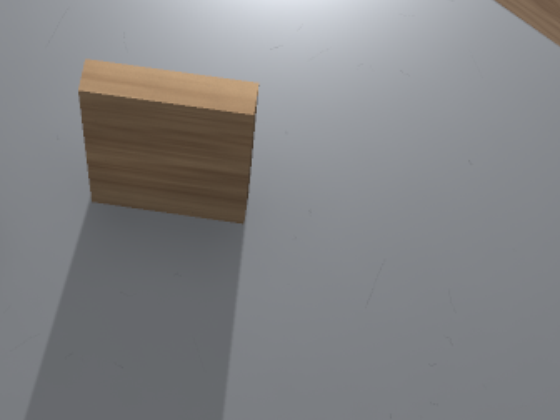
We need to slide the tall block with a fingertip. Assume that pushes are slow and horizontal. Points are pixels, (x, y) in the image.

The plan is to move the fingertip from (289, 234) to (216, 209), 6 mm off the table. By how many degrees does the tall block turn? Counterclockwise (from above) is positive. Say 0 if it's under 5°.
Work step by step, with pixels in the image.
In the image, it goes mostly left.
The center of mass is at (169, 146). Projected to the push's height, it's at (170, 193).
The push's line passes through the center of mass.
Pushing left, through the center of mass, slides it with almost no turn.
Answer: 0
